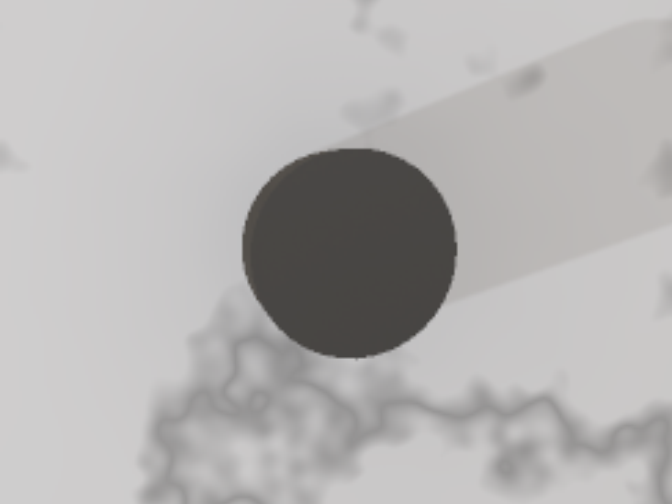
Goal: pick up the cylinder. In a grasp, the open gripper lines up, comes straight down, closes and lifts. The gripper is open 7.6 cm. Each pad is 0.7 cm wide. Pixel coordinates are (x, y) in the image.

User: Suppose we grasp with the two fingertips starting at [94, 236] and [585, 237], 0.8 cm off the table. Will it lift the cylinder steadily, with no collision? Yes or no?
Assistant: Yes
